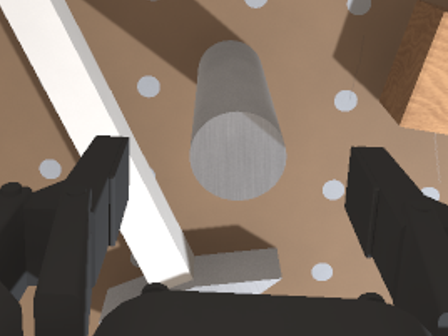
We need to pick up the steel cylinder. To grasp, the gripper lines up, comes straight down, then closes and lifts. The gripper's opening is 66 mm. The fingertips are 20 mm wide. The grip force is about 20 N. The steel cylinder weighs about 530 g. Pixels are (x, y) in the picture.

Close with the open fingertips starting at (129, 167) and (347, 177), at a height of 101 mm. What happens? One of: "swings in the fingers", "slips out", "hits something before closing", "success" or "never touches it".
never touches it
